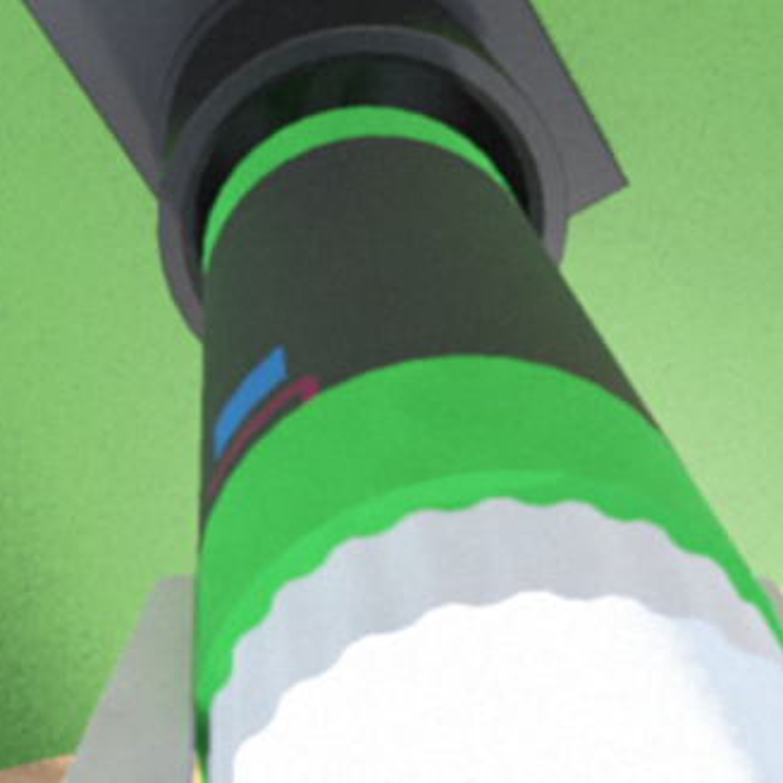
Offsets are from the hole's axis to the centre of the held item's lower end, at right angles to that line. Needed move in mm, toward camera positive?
2.0 mm

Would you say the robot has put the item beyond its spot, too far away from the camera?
Yes

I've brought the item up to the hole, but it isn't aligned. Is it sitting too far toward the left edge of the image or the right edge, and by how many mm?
The left edge, 1.4 mm
